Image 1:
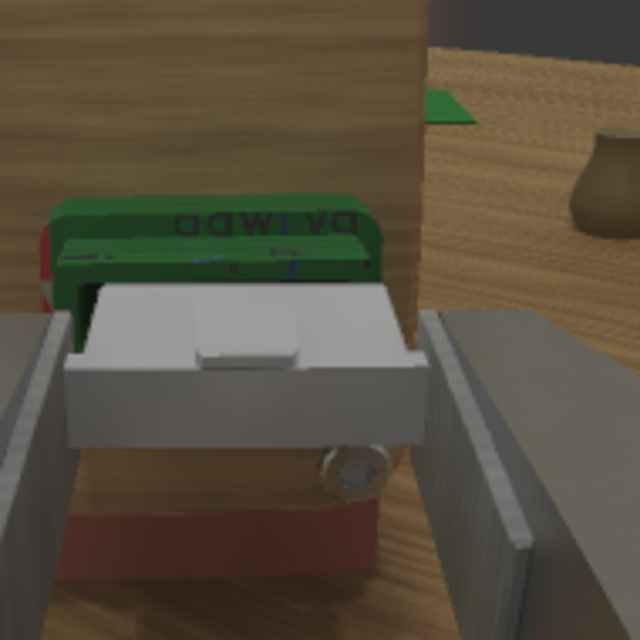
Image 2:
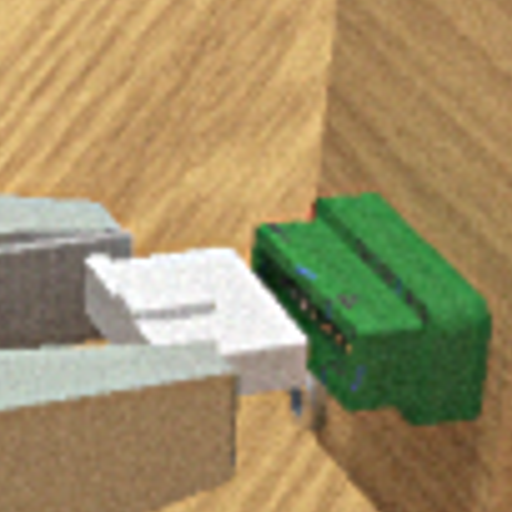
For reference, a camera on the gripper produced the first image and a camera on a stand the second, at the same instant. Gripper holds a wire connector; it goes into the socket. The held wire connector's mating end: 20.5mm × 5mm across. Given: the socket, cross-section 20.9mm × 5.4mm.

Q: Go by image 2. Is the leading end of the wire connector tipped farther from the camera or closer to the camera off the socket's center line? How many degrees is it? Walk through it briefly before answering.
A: If it were straight, the wire connector would be seen about 67° from end-on
It's seen about 71° from end-on
Its back end leans 71 - 67 = 4° farther from the camera, so its leading end points closer to the camera
So: closer, 4°
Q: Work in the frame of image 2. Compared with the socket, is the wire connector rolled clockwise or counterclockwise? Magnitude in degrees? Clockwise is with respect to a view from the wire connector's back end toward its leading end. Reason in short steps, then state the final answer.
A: Across its leading end, its midline runs from [267, 339] to [269, 291]
Matched to the socket, that would run from [267, 339] to [269, 291]
So it's rolled about 0°
So: 0°
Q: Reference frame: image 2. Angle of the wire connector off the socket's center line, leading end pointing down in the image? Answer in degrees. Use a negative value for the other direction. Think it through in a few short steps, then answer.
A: Leading end at [268, 315]
10 mm back along its center line: [167, 329]
If it were straight, that would be at [169, 325]
The difference has a component of 3.7 px down in the image
At about 10.92 px/mm, that's 3.7 / 10.92 = 0.3 mm
Its back end leans asin(0.3 / 10) = 2° that way, so its leading end points up in the image
So: -2
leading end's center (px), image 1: [243, 315]
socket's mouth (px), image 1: [215, 315]
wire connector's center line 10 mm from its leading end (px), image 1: [245, 377]
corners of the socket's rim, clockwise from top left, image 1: [77, 283], [352, 278], [350, 344], [80, 350]
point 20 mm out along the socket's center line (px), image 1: [228, 429]
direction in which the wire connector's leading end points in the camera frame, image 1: [0.00, -0.31, 0.95]
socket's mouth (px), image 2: [301, 317]
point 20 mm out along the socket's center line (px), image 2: [103, 337]
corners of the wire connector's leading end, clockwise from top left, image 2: [230, 244], [309, 339], [307, 388], [229, 292]
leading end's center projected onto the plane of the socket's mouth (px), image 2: [310, 311]
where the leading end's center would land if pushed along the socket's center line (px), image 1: [239, 296]
